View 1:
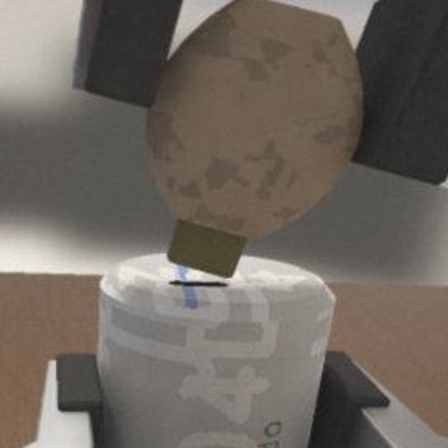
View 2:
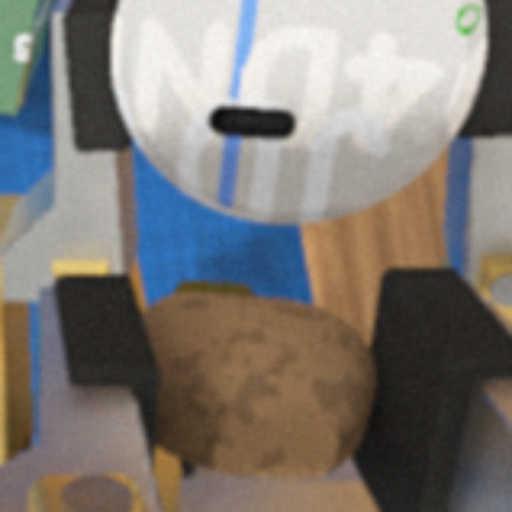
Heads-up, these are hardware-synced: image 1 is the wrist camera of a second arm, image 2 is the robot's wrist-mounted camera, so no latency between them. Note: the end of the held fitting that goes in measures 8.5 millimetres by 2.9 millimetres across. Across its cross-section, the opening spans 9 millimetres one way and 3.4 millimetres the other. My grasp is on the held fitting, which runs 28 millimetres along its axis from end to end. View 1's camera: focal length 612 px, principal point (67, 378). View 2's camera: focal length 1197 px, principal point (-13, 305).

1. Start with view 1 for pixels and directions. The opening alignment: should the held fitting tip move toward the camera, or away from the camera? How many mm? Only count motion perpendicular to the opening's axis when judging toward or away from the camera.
Away, 16.9 mm

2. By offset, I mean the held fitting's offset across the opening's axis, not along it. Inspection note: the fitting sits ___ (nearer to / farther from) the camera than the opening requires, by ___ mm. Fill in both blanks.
Nearer to, 16.9 mm

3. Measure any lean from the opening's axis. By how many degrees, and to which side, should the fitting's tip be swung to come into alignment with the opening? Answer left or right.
13 degrees, right

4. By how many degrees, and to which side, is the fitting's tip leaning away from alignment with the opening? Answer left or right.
13 degrees, left

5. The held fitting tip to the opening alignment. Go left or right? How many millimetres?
Right, 0.1 mm

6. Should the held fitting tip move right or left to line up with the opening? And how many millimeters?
Right, 0.1 mm

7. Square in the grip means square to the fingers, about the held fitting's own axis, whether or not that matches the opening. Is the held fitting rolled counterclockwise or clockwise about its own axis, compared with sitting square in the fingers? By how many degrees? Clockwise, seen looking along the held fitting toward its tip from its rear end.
Clockwise, 6 degrees

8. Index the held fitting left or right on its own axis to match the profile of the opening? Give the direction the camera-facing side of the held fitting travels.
Right
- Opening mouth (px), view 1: (198, 283)
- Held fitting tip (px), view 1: (199, 268)
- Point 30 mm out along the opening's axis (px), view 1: (220, 60)
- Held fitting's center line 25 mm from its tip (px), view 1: (277, 40)
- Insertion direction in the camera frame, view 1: [-0.01, 0.92, 0.40]
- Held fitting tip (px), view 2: (212, 292)
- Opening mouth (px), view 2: (251, 122)
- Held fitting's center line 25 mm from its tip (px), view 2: (268, 430)
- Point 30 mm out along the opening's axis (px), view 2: (251, 233)
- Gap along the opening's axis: 6.2 mm
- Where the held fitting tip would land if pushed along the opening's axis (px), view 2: (214, 268)
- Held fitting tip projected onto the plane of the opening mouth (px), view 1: (194, 317)
